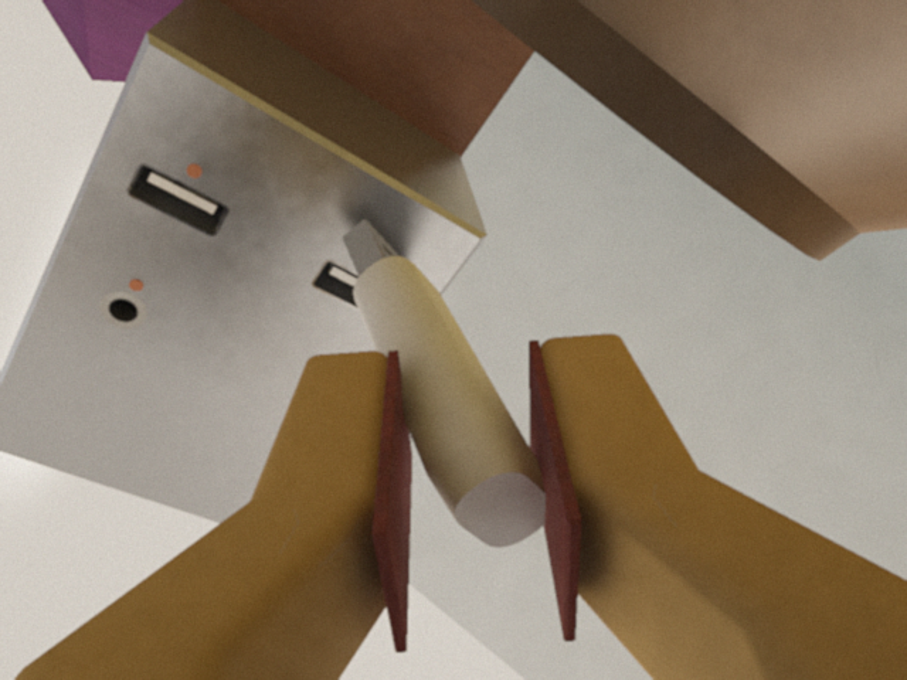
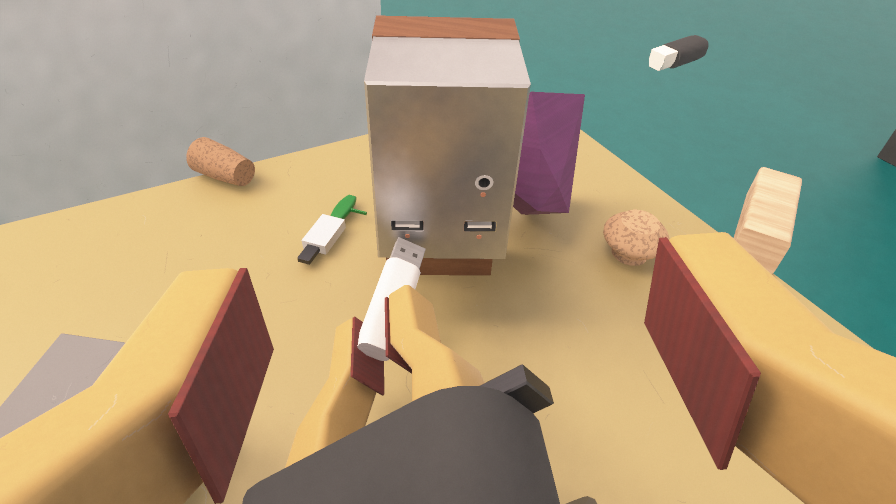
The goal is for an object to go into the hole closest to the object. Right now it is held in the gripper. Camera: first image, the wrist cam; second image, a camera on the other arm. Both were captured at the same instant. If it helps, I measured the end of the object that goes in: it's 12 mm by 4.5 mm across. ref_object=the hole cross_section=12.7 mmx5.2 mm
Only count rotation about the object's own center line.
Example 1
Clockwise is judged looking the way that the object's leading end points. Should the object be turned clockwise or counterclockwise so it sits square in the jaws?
clockwise
